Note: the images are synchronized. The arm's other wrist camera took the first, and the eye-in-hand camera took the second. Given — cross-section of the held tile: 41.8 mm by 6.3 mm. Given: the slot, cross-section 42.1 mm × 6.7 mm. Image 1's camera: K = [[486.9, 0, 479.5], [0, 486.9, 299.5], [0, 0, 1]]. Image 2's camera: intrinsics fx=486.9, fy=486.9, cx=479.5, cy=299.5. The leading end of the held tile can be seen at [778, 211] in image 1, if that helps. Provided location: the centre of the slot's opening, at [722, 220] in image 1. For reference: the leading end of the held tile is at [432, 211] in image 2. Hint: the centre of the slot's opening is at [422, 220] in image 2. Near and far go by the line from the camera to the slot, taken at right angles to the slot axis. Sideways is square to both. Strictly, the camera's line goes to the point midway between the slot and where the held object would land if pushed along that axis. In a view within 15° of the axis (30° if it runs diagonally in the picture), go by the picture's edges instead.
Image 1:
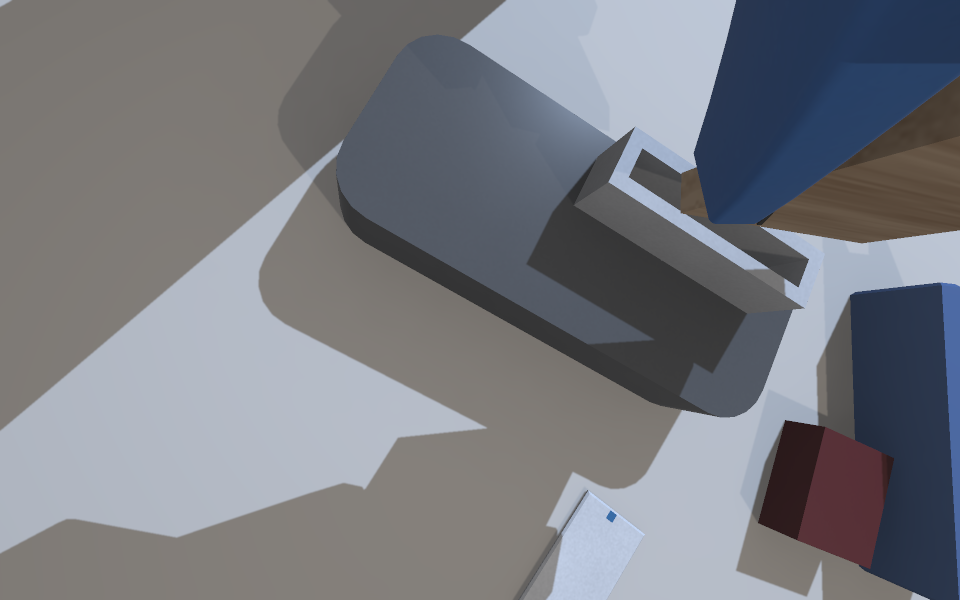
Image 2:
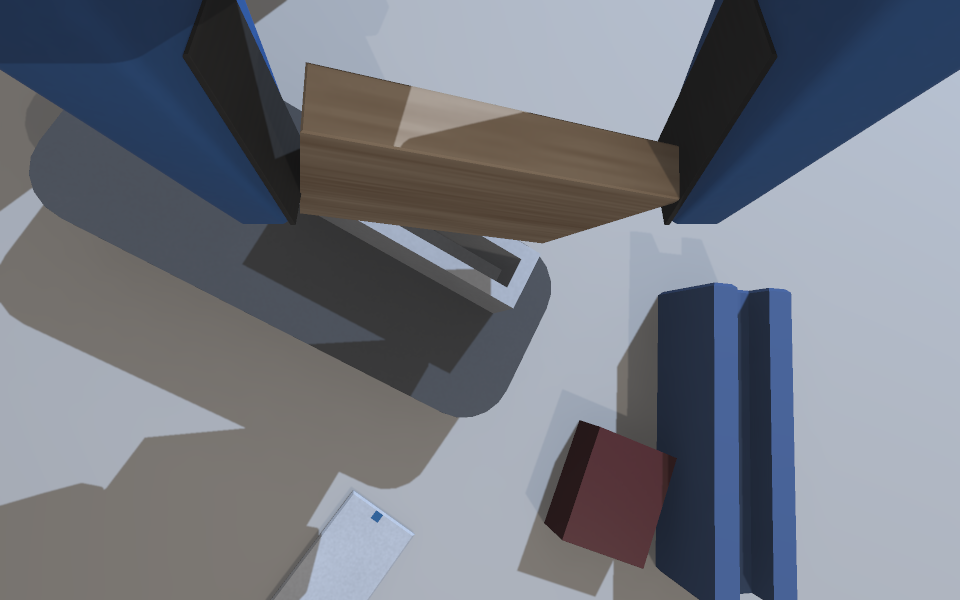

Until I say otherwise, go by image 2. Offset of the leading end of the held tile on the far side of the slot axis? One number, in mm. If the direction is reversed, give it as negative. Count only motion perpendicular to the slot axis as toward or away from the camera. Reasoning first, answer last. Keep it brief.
Image 2: leading end at [432, 211], slot at [422, 220]
Image 1: leading end at [778, 211], slot at [722, 220]
Let g be the gap along the axis, d the offset away from image 2's camera, and s the offset to the right in image 2
s ≈ 0.9 mm
In image 2 it looks 2.1 mm out along the axis: 0.28 g + 0.96 d - 0.02 s = 2.1
In image 1 it looks 8.3 mm out along the axis: 0.68 g + 0.53 d + 0.51 s = 8.3
Solving: g = 12.7 mm, d = -1.5 mm
So: -1.5
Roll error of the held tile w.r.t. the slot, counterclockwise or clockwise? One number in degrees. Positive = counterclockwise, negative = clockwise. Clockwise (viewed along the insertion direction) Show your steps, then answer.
Across its leading end, its midline runs from [431, 229] to [433, 193]
Matched to the slot, that would run from [424, 227] to [441, 195]
So it's rolled about 25° counterclockwise
So: 25
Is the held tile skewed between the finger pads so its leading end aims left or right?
Left
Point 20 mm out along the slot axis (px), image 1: [815, 187]
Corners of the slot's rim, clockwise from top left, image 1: [642, 148], [809, 259], [798, 287], [628, 177]
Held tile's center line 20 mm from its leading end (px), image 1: [919, 179]
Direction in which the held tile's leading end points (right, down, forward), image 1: [-0.35, 0.04, 0.94]
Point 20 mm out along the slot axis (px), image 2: [438, 187]
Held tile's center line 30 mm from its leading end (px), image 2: [501, 155]
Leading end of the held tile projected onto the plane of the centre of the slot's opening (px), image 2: [423, 229]
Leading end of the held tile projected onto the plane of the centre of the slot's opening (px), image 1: [723, 229]
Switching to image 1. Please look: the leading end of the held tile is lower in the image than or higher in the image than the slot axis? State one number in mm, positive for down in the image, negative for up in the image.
1.8
